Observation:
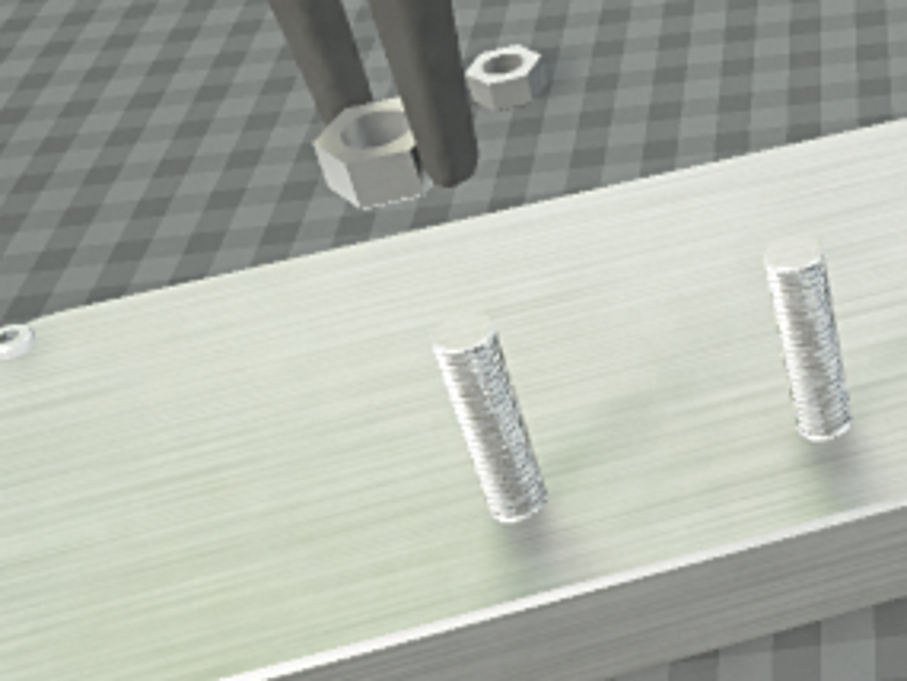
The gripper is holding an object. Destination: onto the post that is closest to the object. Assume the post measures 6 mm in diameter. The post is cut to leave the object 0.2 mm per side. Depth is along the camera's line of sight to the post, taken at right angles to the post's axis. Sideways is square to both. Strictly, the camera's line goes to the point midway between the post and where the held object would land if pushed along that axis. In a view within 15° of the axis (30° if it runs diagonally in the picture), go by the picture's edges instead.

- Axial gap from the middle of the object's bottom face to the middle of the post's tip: 14.7 mm
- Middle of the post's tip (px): (462, 331)
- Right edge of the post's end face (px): (493, 320)

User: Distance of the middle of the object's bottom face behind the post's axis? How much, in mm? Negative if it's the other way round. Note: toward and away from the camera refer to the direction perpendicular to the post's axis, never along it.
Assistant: +5.8
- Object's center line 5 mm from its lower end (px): (377, 129)
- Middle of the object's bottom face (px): (392, 175)

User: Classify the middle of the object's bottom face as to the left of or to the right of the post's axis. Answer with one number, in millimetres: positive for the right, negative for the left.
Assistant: -1.5
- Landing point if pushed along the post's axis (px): (434, 302)
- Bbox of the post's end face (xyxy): [431, 311, 493, 351]
